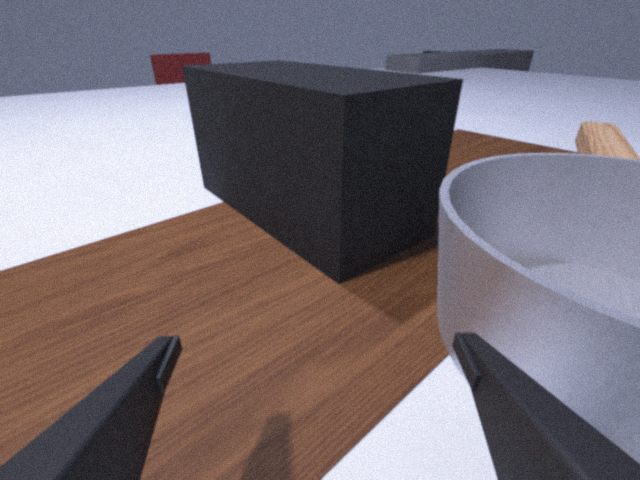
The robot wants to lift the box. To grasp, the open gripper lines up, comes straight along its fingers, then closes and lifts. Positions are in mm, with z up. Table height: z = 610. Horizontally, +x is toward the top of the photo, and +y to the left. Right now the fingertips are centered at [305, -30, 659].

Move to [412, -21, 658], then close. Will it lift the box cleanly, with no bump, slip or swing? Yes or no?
No

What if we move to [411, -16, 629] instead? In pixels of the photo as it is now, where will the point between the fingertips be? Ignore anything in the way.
[296, 236]

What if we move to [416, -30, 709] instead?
[318, 83]

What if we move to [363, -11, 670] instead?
[272, 207]

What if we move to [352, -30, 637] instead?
[318, 293]

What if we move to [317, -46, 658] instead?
[372, 311]
